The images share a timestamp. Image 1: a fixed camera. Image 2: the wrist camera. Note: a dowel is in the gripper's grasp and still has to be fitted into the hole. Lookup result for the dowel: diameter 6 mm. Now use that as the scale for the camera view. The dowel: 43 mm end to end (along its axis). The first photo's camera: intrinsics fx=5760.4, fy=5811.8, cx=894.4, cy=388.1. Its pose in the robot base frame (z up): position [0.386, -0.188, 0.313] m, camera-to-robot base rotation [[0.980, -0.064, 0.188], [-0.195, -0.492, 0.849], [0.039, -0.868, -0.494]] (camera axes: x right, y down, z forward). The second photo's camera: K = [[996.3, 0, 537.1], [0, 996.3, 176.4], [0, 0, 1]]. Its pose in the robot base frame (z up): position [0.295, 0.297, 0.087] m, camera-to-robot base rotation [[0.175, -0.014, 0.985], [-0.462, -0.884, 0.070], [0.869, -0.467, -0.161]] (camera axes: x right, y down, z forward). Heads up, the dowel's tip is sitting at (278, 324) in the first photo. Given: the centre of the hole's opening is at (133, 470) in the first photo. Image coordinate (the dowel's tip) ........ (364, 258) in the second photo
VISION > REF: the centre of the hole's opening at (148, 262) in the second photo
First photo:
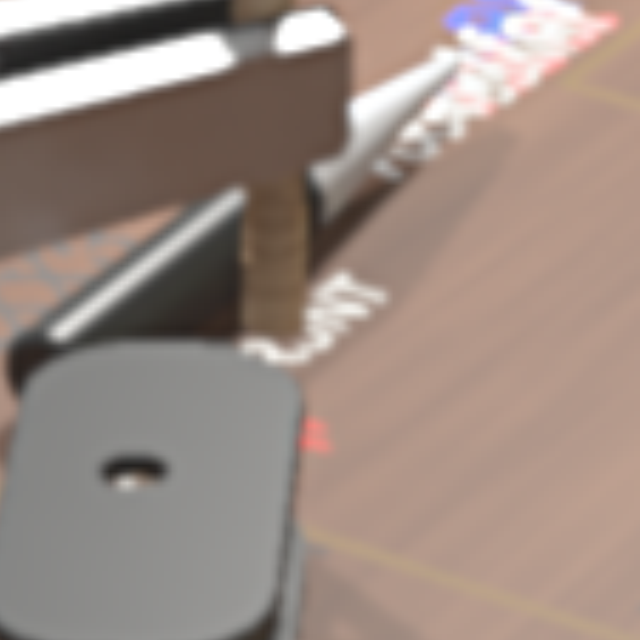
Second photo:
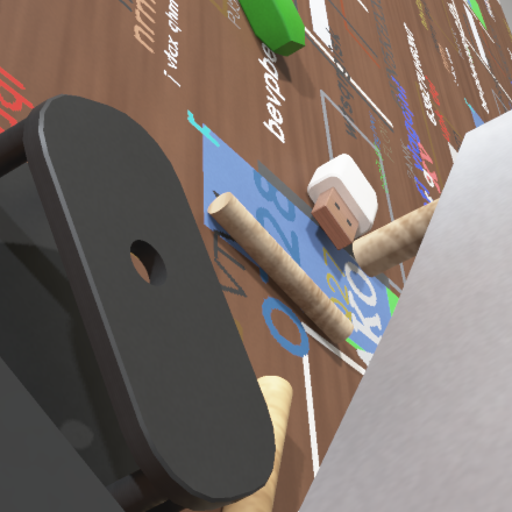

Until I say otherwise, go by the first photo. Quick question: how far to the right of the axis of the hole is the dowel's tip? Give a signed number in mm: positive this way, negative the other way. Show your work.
Leading end at (278, 324), hole at (133, 470)
Gap along the axis ≈ 22.9 mm
Pushed straight in, it lands at (281, 525)
Its miss has a component of 146.2 px to the right
Scale that way ≈ 9.96 px/mm
Offset = 146.2 / 9.96 = 14.7 mm
=> 14.7
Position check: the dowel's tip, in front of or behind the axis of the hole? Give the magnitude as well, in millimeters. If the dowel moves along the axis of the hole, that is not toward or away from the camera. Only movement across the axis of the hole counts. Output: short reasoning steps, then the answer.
The first photo: leading end at (278, 324), hole at (133, 470)
The second photo: leading end at (364, 258), hole at (148, 262)
Let g be the gap along the axis, d the offset away from the first photo's camera, and s the offset to the right in the first photo
s ≈ 14.7 mm
In the first photo it looks 13.8 mm out along the axis: 0.86 g + 0.51 d - 0.01 s = 13.8
In the second photo it looks 14.8 mm across the axis (down is positive): -0.96 d + 0.27 s = 14.8
Solving: g = 22.9 mm, d = -11.3 mm
=> In front, 11.3 mm
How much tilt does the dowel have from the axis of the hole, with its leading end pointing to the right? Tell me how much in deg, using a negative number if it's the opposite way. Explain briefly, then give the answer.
Leading end at (278, 324)
30 mm back along its center line: (267, 53)
If it were straight, that would be at (273, 48)
The difference has a component of 6.2 px to the left
At about 10.5 px/mm, that's 6.2 / 10.5 = 0.6 mm
Its back end leans asin(0.6 / 30) = 1° that way, so its leading end points to the right
=> 1
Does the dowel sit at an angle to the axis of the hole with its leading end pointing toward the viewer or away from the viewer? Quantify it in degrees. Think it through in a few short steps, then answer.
If it were straight, the dowel would be seen about 61° from end-on
It's seen about 59° from end-on
Its back end leans 61 - 59 = 2° toward the viewer, so its leading end points away from the viewer
=> Away, 2°
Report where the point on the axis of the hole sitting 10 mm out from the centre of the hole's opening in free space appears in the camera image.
(131, 384)
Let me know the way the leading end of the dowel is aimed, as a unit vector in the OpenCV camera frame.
[-0.02, 0.85, 0.53]
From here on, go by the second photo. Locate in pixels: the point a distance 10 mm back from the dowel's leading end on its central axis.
(422, 229)
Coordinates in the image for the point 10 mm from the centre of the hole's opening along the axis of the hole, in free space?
(208, 229)
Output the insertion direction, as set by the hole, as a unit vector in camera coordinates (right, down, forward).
[-0.87, 0.47, 0.16]
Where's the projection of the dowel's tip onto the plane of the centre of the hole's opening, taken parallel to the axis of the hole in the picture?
(236, 327)
